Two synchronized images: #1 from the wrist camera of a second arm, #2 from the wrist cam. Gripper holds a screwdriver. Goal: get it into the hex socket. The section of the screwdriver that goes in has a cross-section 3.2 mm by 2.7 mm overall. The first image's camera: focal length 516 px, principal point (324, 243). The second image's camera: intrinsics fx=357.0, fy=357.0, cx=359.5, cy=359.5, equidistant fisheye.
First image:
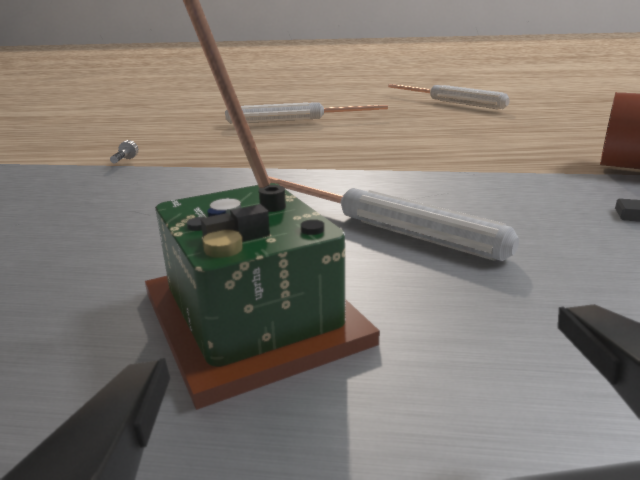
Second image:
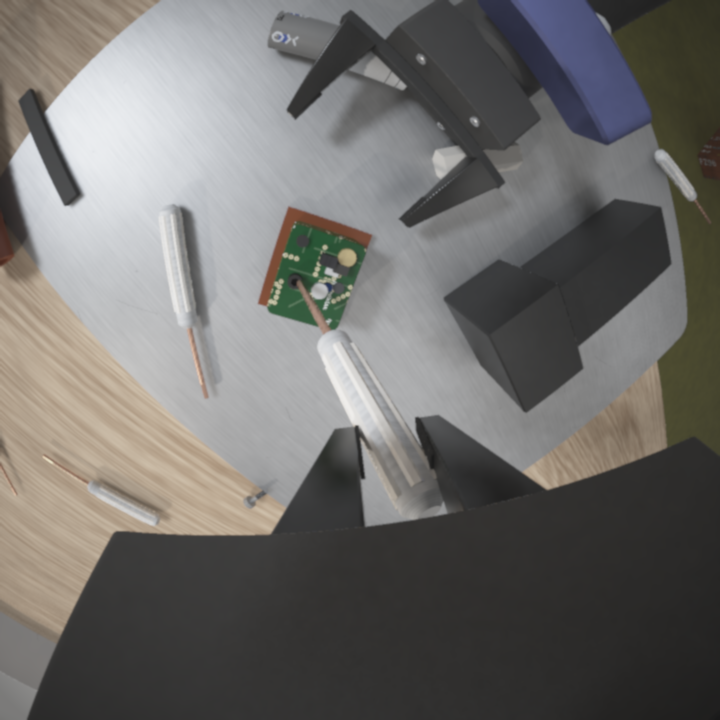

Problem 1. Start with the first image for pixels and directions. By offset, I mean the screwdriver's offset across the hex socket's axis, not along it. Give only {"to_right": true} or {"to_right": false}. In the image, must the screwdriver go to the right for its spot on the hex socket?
{"to_right": true}

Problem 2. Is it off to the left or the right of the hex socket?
left

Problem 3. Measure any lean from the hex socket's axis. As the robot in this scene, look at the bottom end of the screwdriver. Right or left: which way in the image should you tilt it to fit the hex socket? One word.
left

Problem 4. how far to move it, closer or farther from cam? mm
farther, 1.5 mm

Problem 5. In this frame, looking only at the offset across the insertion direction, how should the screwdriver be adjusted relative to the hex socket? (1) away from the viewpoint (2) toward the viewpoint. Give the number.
1
